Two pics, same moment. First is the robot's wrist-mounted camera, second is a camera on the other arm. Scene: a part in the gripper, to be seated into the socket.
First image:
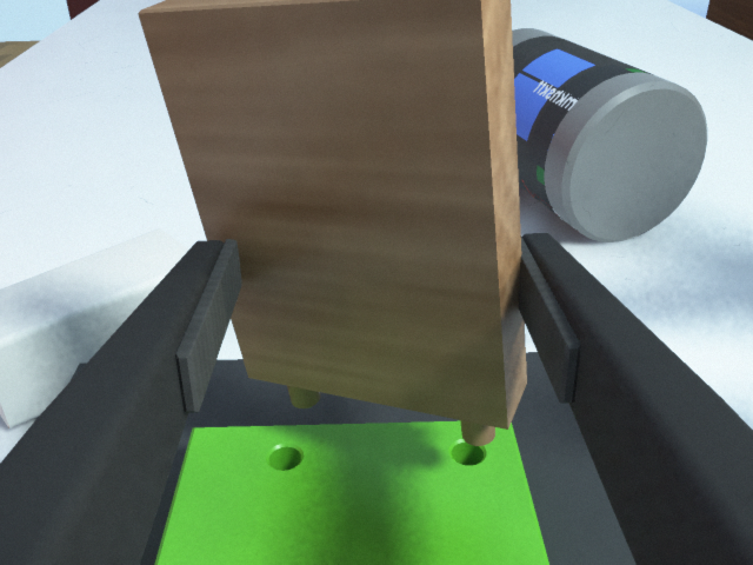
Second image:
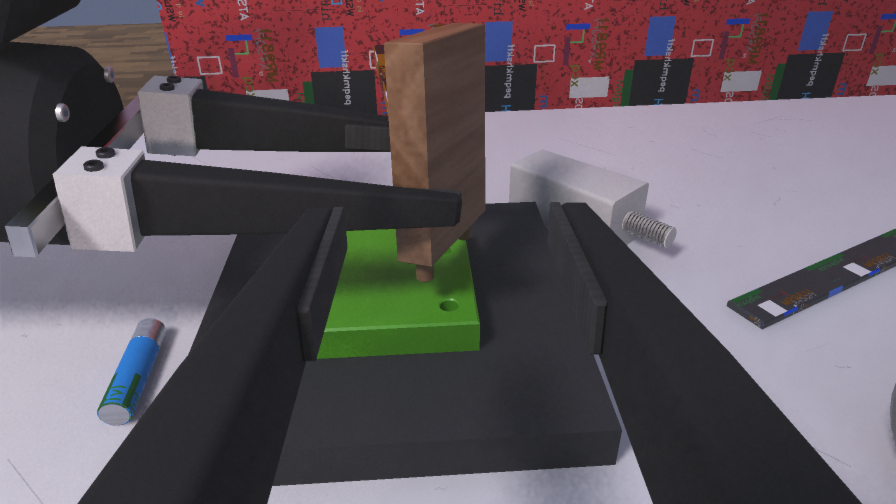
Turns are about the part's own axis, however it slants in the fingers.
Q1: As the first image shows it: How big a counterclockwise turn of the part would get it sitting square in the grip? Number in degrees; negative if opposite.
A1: 26
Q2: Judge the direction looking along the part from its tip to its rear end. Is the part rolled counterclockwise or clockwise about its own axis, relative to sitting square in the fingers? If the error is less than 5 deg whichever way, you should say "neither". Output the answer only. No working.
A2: counterclockwise
